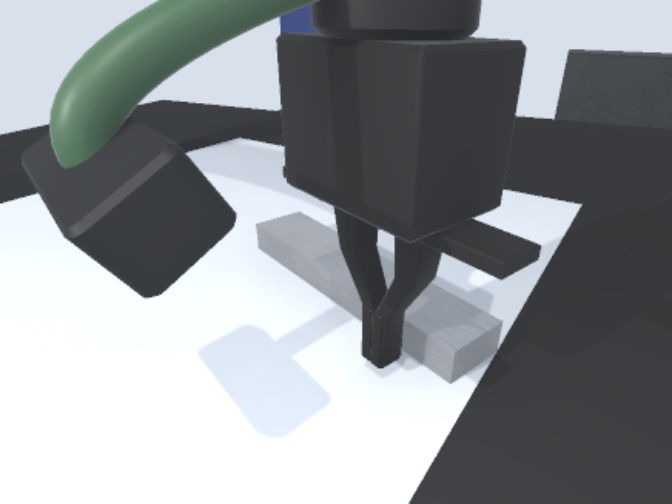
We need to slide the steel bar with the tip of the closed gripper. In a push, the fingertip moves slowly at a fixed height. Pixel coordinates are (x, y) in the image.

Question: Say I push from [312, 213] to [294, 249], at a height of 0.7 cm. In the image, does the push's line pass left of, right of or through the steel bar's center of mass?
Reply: Left of it

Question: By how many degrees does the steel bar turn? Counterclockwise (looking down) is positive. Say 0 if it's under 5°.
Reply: 17
